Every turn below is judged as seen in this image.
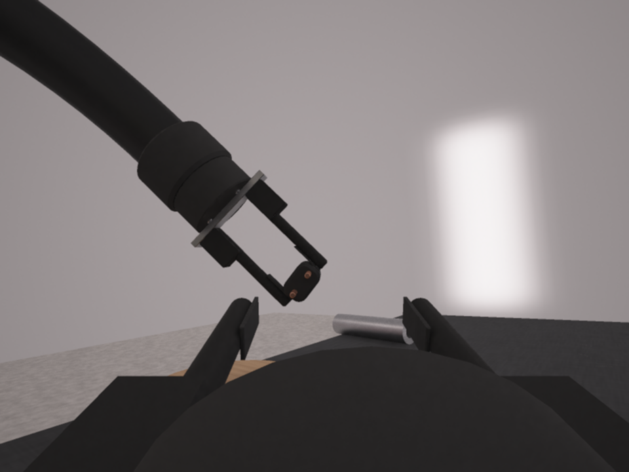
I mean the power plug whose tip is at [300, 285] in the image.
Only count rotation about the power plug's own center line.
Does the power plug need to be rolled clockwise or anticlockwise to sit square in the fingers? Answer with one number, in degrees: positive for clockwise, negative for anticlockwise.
6
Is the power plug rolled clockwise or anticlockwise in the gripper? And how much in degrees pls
6° anticlockwise
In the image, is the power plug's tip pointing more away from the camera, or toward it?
Toward
